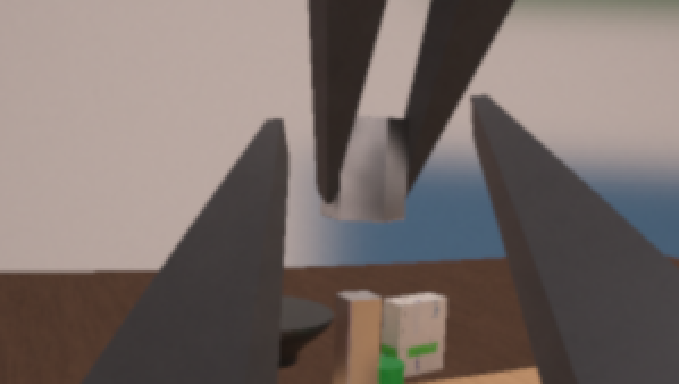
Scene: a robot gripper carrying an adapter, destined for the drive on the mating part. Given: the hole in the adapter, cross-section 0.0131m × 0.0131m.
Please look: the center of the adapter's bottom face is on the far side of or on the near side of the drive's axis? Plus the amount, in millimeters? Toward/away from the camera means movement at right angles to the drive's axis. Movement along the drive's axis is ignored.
Unclear from this view: somewhere between 6.0 mm to the near side and 10.0 mm to the far side. I'd look again from closer, or from another side.
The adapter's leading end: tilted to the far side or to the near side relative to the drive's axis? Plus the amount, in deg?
0.0 degrees
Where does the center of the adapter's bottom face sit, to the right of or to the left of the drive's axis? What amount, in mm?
0.0 mm
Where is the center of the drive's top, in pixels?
[359, 295]
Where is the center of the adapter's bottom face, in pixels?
[362, 216]
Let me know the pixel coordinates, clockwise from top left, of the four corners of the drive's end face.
[335, 293], [366, 290], [383, 298], [351, 300]
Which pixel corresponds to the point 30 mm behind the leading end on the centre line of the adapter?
[366, 132]
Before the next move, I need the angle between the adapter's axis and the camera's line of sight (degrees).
82.7 degrees
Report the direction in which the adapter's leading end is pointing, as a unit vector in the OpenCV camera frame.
[-0.04, 1.00, 0.04]
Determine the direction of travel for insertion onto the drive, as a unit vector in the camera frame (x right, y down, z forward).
[-0.04, 1.00, 0.04]
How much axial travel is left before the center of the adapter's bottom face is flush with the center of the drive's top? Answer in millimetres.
28.6 mm
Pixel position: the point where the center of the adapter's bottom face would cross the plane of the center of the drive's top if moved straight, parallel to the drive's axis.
[359, 295]
